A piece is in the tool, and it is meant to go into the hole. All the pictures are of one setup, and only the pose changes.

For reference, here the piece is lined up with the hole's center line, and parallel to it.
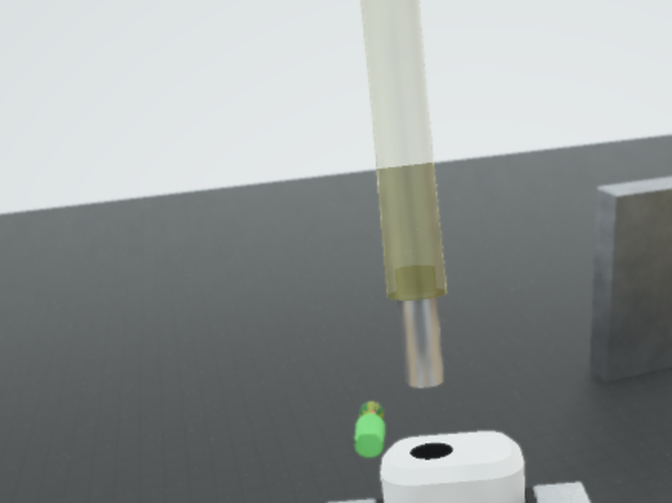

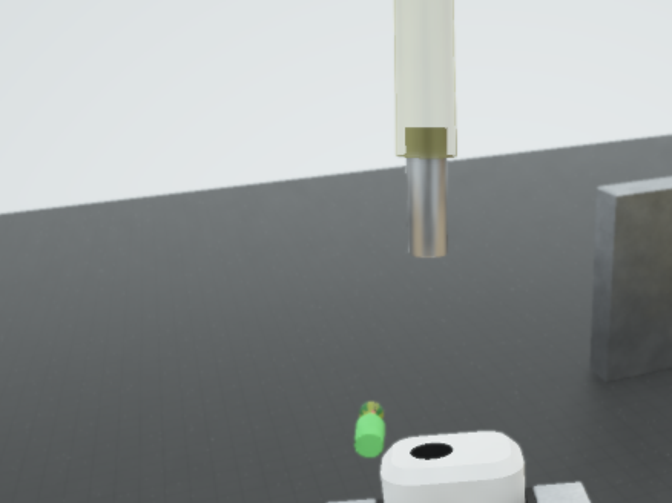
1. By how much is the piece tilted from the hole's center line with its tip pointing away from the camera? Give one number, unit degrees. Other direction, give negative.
2

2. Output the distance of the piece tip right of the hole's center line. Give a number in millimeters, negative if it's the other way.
2

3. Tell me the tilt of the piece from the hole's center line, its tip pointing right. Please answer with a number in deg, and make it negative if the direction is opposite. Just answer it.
-4
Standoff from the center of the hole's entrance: 25 mm

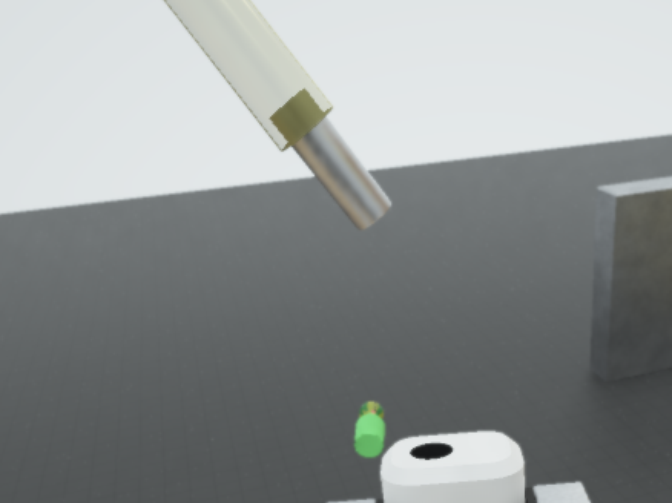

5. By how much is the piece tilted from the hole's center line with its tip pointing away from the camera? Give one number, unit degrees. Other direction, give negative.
10

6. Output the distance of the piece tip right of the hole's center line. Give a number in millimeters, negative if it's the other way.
-4

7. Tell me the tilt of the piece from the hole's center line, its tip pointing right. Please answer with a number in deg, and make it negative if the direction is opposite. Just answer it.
33
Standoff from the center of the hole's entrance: 30 mm

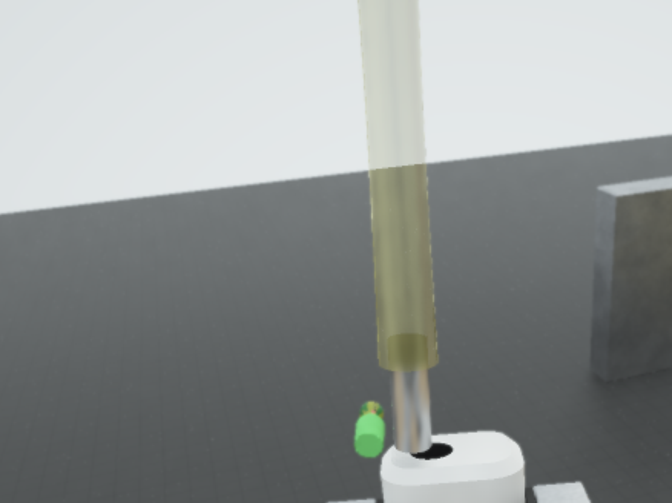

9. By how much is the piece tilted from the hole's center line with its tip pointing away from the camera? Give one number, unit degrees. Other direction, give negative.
1

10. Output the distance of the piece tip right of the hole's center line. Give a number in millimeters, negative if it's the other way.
-2

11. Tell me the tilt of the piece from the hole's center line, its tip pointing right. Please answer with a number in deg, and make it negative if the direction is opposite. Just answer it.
-3
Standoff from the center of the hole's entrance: 2 mm

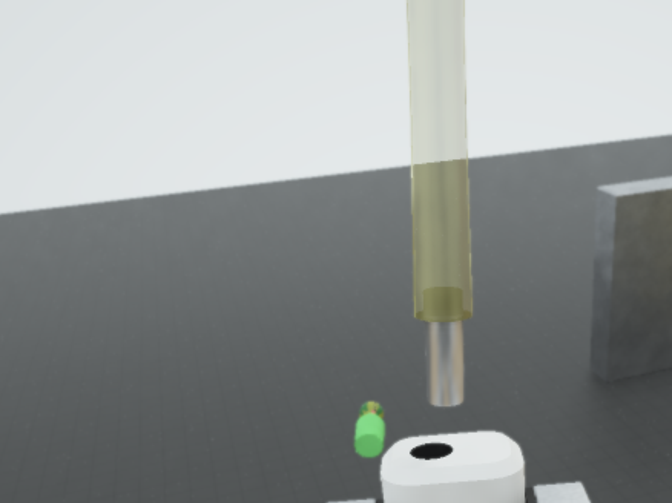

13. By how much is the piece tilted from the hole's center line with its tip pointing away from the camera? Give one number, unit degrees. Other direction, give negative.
1

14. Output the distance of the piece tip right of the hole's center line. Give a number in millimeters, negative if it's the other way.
2

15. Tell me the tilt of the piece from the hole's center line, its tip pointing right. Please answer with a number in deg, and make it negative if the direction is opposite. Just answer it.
-3
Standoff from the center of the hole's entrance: 7 mm

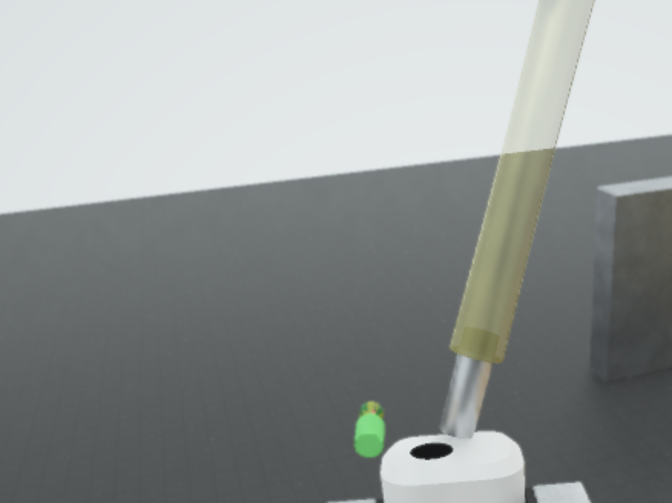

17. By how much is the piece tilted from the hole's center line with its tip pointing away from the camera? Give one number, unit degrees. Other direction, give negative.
-4

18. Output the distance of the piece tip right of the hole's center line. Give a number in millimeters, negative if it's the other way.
4

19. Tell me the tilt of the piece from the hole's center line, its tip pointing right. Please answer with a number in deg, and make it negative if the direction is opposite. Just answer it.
-18
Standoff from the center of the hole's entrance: 1 mm
